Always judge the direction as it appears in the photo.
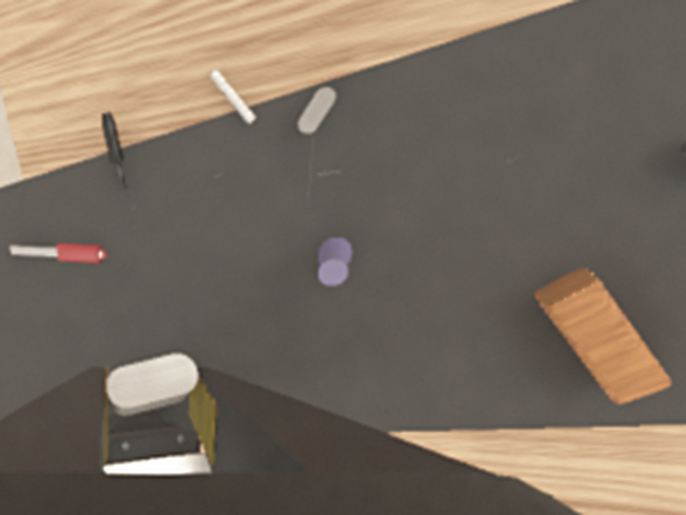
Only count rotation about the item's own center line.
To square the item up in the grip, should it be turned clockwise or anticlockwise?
clockwise
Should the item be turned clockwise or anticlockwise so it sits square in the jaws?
clockwise
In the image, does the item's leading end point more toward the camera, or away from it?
away
